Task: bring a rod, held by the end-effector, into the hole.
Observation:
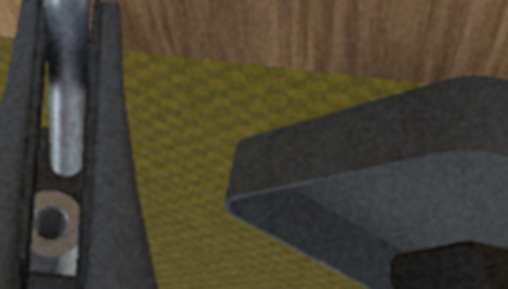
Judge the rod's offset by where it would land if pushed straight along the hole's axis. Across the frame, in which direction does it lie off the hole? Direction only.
right

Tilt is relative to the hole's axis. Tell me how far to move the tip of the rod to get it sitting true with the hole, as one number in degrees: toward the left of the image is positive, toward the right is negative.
3°

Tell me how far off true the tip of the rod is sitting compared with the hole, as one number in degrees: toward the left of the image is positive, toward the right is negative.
-3°

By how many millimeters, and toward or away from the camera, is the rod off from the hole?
4 mm away from the camera.
